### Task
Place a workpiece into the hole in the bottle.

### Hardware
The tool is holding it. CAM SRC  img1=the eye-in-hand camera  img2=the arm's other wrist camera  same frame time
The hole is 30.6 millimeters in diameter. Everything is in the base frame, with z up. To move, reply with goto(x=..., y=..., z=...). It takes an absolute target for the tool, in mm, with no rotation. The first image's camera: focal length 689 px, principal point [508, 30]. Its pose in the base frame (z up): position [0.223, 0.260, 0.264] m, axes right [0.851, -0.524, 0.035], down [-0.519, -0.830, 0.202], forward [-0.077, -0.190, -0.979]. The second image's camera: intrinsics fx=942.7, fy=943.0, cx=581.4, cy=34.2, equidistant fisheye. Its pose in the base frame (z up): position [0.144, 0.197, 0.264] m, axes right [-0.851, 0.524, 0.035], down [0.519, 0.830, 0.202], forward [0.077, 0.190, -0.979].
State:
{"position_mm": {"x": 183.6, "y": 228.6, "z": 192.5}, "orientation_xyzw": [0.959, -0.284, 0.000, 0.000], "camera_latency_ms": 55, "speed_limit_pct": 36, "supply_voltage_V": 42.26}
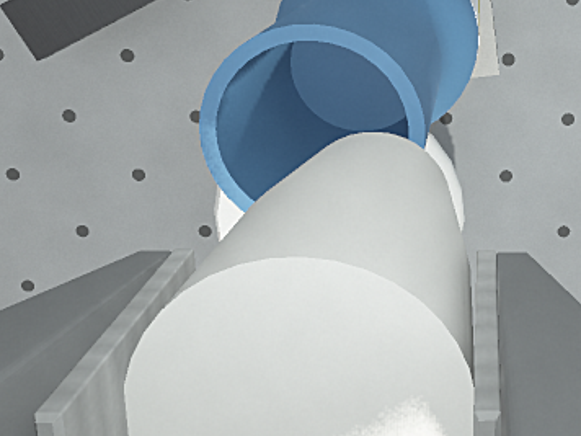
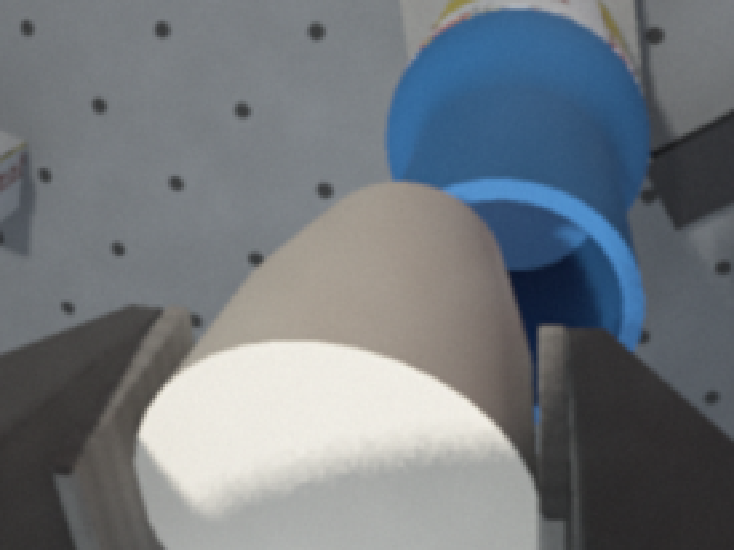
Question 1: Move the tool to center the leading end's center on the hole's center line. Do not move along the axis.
goto(x=179.1, y=241.6, z=192.5)
